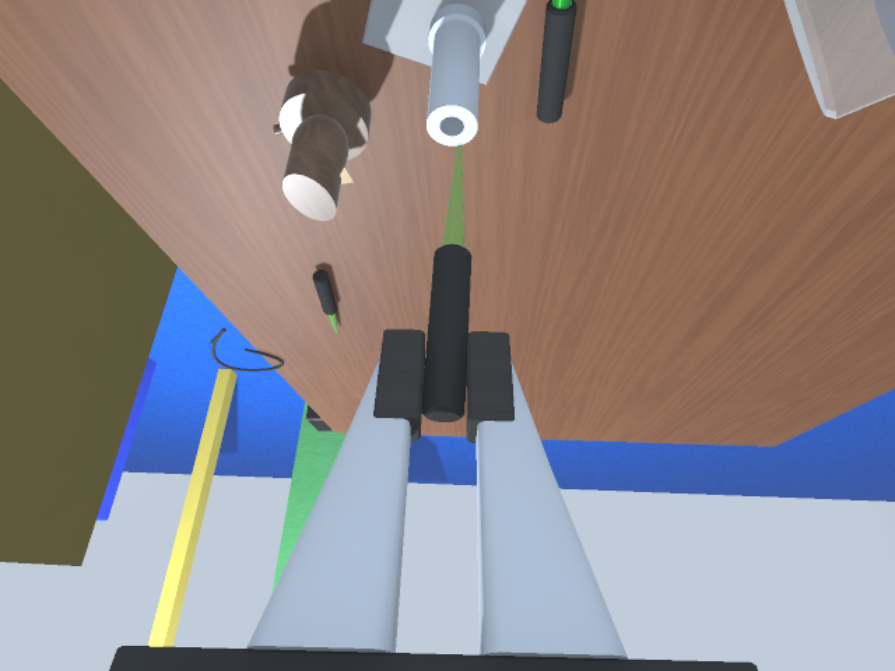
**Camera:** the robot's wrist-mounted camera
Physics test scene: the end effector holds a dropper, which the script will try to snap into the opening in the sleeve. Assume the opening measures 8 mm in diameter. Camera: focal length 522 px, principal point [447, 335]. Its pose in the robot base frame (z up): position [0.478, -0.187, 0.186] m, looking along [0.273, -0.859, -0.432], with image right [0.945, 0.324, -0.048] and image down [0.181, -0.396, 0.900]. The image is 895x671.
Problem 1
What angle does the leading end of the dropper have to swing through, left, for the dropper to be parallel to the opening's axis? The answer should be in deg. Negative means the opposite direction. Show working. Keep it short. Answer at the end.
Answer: Leading end at [459, 144]
50 mm back along its center line: [451, 280]
If it were straight, that would be at [452, 281]
The difference has a component of 1.8 px left
At about 3.69 px/mm, that's 1.8 / 3.69 = 0.5 mm
Its back end leans asin(0.5 / 50) = 1° that way, so its leading end points right
Final answer: 1
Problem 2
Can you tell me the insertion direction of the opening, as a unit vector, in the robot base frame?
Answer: [0.00, 0.00, -1.00]
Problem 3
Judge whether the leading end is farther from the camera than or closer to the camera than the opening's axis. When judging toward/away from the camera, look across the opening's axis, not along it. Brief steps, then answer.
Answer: Leading end at [459, 144], opening at [451, 126]
Gap along the axis ≈ 11.3 mm
Pushed straight in, it lands at [461, 118]
Its miss has a component of 8.3 px closer to the camera
Scale that way ≈ 2.46 px/mm
Offset = 8.3 / 2.46 = 3.4 mm
Final answer: closer
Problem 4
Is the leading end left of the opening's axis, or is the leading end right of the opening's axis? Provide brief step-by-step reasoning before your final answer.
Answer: Leading end at [459, 144], opening at [451, 126]
Gap along the axis ≈ 11.3 mm
Pushed straight in, it lands at [461, 118]
Its miss has a component of 8.8 px right
Scale that way ≈ 3.08 px/mm
Offset = 8.8 / 3.08 = 2.9 mm
Final answer: right
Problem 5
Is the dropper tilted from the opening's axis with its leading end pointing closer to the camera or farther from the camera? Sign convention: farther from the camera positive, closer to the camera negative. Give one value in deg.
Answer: 0
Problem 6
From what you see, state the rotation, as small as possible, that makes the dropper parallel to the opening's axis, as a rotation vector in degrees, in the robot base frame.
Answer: [0, 1, 0]
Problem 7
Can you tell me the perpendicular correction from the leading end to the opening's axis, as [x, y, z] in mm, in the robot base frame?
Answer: [-1.7, -4.1, 0.0]
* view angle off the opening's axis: 43°
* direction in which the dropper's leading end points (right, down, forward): [0.06, -0.90, 0.44]
